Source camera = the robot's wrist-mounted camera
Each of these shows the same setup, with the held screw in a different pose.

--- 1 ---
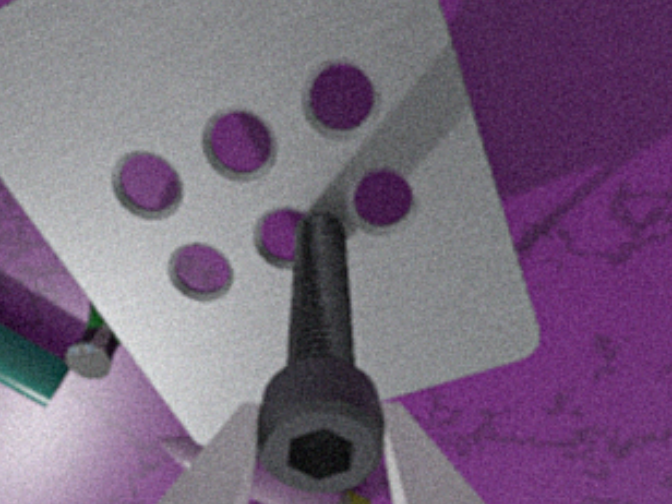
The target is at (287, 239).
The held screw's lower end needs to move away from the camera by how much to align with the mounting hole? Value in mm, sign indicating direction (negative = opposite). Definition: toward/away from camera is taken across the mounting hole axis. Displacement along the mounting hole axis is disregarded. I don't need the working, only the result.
4.0
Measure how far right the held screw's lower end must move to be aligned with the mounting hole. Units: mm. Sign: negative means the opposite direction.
-9.5
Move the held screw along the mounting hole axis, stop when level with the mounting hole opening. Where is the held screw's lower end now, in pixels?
(320, 233)
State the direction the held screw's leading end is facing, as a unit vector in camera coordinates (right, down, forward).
[0.00, -0.61, 0.79]

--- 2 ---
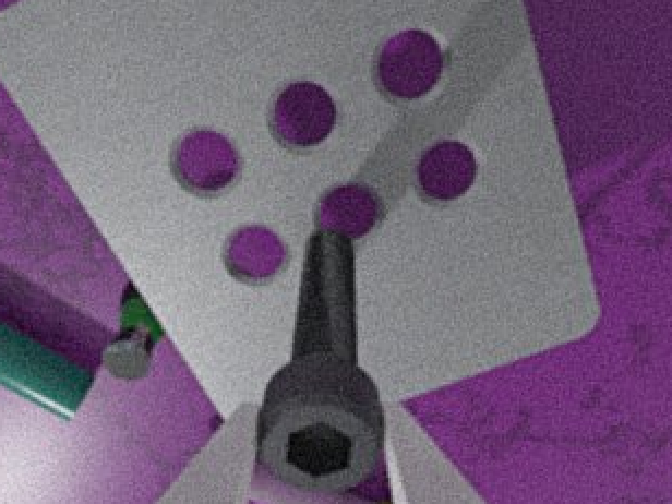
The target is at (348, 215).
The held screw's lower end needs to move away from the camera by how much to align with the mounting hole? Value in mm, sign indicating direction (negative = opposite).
-10.5
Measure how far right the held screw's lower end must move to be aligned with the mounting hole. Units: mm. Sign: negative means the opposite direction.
6.4
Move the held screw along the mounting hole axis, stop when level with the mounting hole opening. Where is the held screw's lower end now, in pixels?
(329, 250)
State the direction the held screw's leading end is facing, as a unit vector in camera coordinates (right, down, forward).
[0.03, -0.56, 0.83]

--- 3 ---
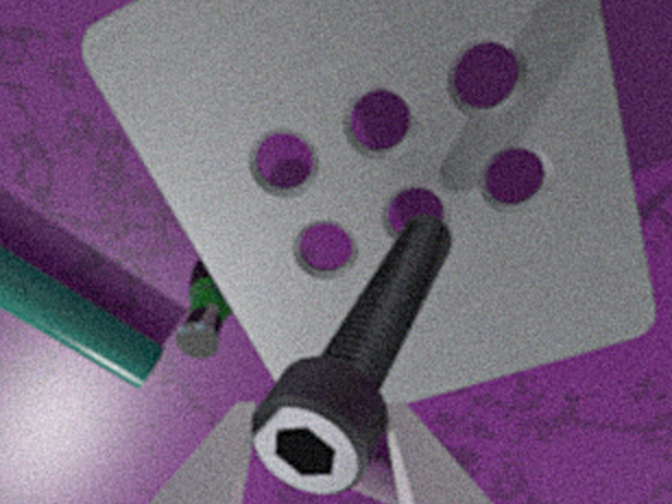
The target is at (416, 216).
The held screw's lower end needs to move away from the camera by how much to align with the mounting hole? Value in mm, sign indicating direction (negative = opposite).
-0.5
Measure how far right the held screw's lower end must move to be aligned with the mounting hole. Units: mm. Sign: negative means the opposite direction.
-2.6
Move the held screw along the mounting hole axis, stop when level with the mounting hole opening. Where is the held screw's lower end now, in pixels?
(424, 217)
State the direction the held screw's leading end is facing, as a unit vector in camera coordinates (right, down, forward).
[0.36, -0.58, 0.73]
